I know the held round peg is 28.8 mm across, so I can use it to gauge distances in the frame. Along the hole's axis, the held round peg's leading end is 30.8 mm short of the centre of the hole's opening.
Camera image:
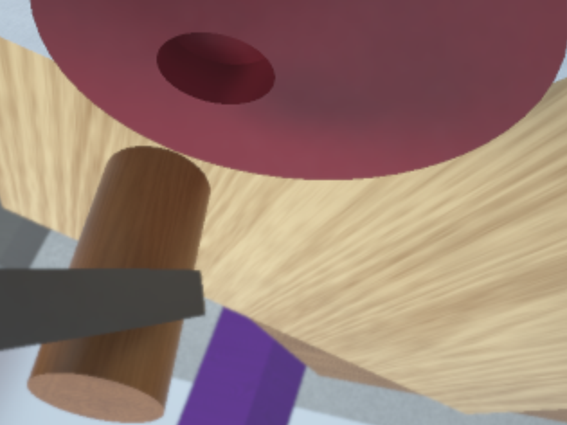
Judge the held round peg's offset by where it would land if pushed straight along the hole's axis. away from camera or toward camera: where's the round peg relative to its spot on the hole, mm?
away from camera, 10.9 mm
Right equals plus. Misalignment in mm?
-9.4 mm
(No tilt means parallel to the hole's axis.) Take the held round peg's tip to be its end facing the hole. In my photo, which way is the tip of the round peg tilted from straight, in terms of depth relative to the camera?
Away from the camera
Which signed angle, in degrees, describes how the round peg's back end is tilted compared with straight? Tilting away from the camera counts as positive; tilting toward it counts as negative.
-17.5°
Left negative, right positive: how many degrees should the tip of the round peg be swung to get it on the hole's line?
-2.7°
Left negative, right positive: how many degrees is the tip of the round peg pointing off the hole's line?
2.7°
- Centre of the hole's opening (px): [215, 71]
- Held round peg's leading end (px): [157, 184]
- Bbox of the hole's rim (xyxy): [156, 32, 275, 104]
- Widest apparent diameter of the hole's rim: 120 px
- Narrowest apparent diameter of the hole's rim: 69 px
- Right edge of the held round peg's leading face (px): [209, 196]
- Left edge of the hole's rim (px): [156, 57]
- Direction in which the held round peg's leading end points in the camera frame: [0.13, -0.81, 0.57]
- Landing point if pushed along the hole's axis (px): [178, 85]
